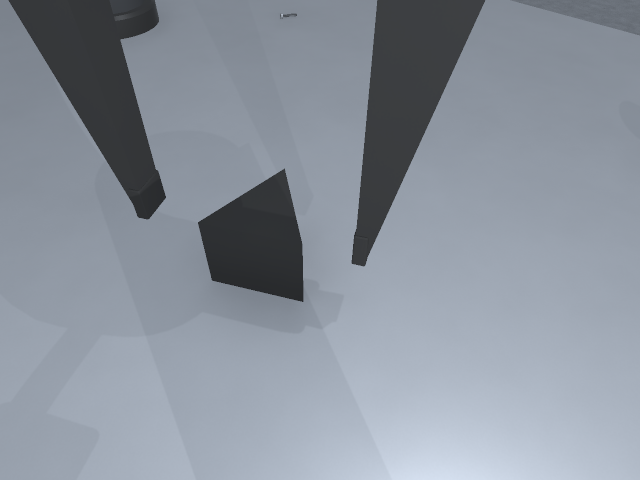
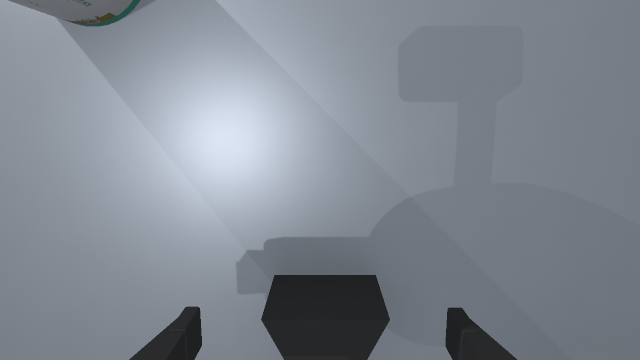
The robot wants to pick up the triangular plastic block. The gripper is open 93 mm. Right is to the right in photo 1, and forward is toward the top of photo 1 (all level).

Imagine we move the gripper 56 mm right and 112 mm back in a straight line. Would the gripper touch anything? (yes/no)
no
